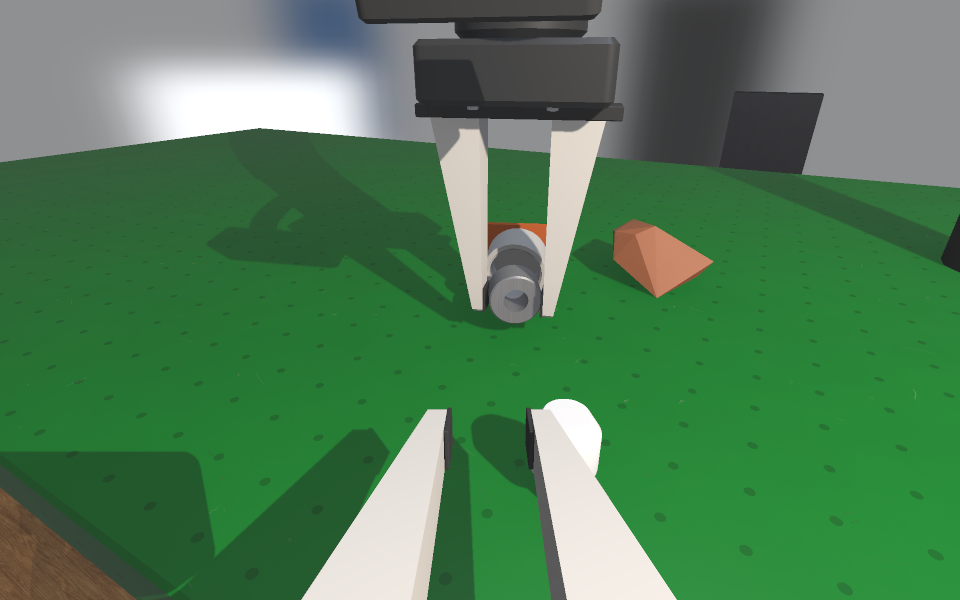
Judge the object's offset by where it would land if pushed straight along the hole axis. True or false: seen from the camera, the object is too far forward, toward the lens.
False
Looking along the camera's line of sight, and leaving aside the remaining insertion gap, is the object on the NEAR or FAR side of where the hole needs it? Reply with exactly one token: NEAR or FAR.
FAR
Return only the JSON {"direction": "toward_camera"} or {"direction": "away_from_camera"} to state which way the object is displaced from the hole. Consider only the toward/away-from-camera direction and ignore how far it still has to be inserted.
{"direction": "away_from_camera"}
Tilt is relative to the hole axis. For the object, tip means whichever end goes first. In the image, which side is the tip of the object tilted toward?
Left
